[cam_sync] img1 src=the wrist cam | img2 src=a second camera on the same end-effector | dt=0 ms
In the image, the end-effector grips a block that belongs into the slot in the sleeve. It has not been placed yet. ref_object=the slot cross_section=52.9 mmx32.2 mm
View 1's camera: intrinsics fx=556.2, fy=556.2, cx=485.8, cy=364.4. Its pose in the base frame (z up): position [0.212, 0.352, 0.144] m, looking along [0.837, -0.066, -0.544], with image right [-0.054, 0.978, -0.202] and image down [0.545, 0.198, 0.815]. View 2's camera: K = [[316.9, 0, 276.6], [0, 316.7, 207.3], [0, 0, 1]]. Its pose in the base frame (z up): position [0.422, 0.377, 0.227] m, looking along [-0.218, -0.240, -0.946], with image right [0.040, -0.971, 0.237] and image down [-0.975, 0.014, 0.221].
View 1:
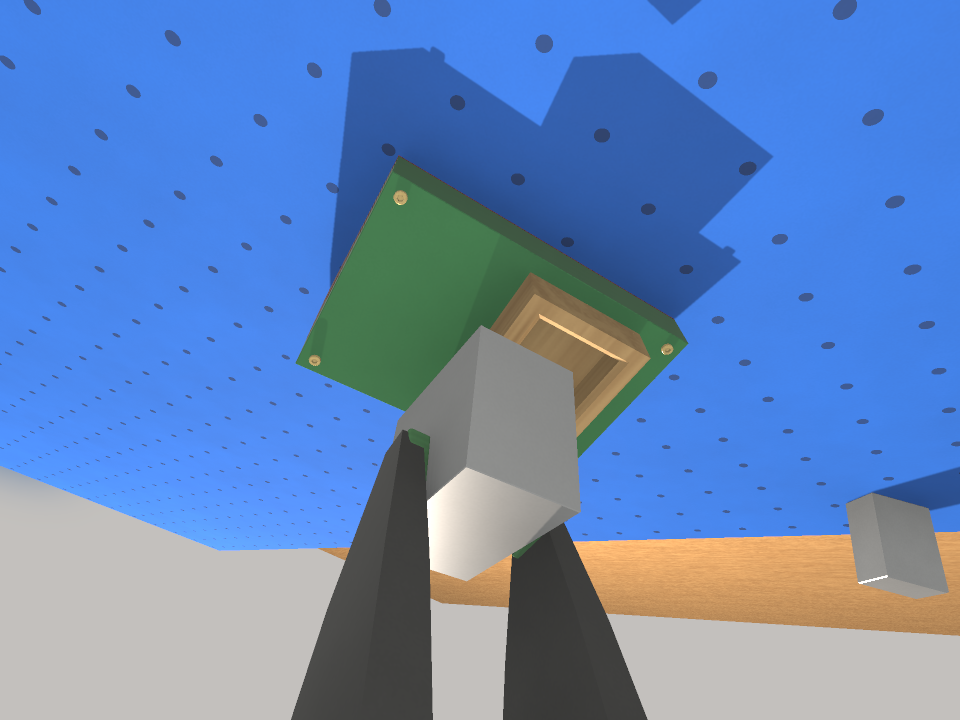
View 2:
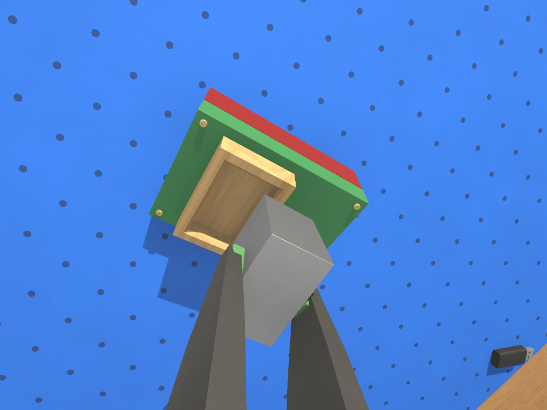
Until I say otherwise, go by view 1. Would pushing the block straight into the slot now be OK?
Not yet. Swing the block's back end 6° to the right and 11° toward the viewer, pivoting on its leading end. Move the block 0.0181 m to the right and 0.0140 m away from the viewer. Then push it straight in.
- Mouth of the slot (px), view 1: (535, 399)
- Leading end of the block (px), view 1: (479, 397)
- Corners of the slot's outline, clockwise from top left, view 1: (540, 321), (620, 364), (531, 463), (456, 430)
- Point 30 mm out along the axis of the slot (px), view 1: (544, 460)
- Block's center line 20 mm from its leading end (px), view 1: (474, 450)
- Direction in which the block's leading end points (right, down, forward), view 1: [0.07, -0.72, 0.69]
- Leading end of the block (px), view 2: (264, 243)
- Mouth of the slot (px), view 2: (231, 212)
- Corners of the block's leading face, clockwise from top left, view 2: (264, 193), (312, 219), (264, 287), (217, 267)
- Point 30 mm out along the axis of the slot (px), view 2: (225, 246)
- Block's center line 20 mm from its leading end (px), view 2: (267, 263)
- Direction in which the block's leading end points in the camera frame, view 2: [-0.10, -0.39, 0.91]
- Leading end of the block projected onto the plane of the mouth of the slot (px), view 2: (264, 228)
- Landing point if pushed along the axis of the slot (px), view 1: (479, 370)
